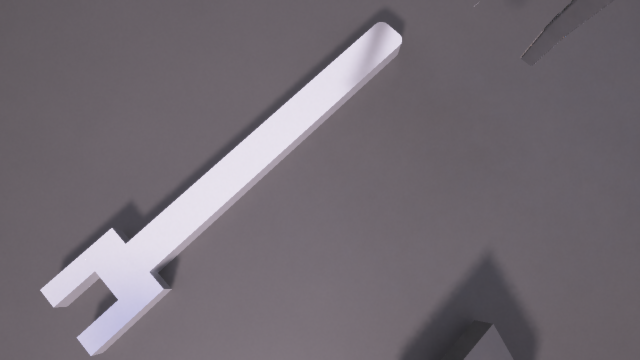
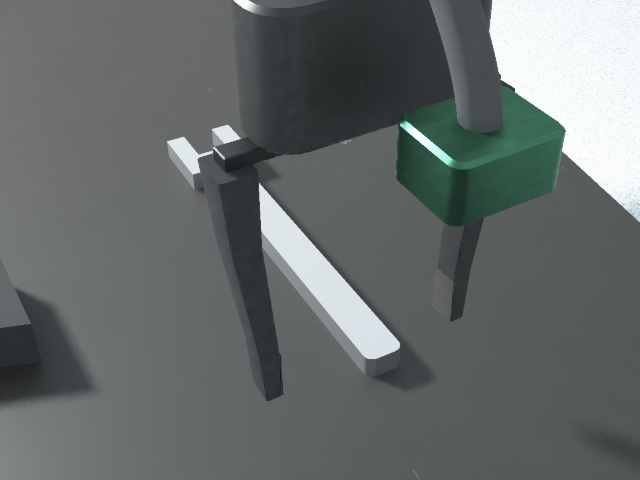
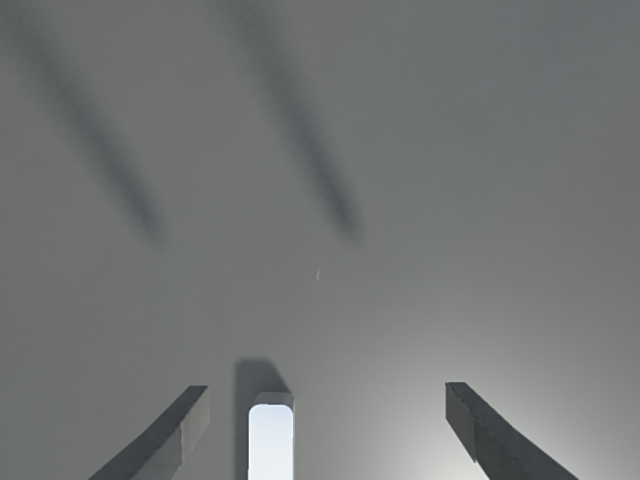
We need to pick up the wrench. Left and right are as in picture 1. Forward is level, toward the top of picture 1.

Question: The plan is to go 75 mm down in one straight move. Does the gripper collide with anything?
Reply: Yes
